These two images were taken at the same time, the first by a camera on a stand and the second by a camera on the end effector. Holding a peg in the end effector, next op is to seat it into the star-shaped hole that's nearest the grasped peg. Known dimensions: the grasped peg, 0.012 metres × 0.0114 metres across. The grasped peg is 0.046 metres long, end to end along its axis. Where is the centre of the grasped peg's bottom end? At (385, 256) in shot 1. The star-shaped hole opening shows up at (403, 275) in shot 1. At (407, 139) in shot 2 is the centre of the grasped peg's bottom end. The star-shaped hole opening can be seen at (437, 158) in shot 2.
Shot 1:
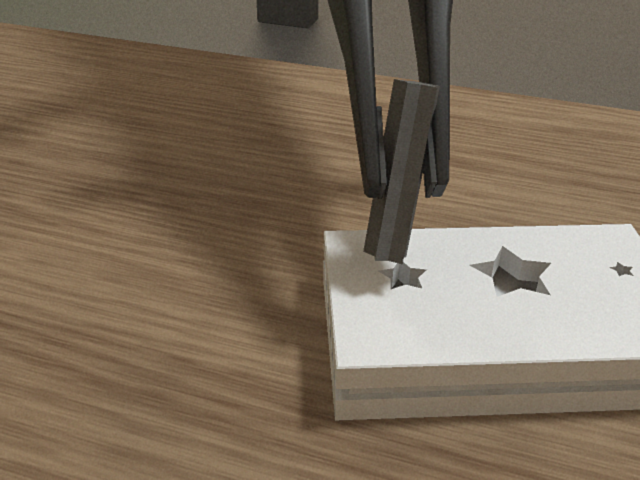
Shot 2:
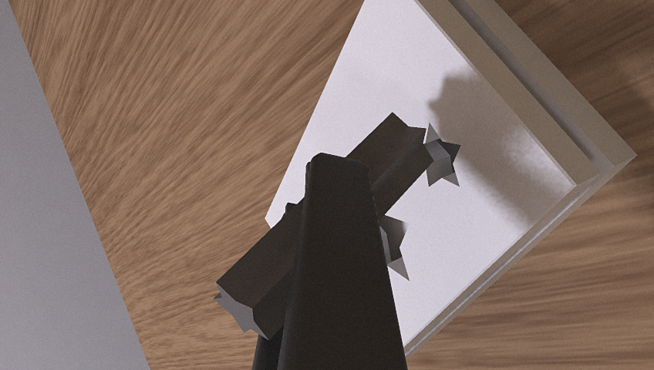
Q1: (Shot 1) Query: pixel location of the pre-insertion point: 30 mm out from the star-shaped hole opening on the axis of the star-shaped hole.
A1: (412, 183)

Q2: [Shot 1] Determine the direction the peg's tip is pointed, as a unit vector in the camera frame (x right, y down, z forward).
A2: [-0.15, 0.95, 0.28]

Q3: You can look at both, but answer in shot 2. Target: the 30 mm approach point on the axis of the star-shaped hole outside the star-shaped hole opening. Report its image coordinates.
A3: (317, 203)

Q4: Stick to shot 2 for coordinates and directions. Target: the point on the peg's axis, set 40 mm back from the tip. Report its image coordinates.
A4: (265, 285)

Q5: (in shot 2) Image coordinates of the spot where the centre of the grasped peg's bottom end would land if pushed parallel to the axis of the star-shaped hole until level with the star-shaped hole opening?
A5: (441, 128)

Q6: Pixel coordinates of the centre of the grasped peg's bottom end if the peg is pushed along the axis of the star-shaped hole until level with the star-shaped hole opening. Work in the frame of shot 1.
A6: (383, 282)

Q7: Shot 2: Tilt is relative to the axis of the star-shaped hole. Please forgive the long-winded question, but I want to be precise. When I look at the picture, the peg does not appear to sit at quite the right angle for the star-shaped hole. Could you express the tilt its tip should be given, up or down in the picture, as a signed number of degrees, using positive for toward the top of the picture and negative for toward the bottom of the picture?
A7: -21°

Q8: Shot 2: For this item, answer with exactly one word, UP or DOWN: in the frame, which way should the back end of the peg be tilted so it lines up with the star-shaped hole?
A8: UP

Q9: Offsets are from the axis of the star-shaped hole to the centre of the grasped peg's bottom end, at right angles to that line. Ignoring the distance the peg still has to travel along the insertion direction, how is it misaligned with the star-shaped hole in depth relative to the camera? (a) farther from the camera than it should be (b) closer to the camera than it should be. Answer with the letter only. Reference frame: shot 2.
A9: b

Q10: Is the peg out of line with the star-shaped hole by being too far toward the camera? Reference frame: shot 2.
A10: Yes
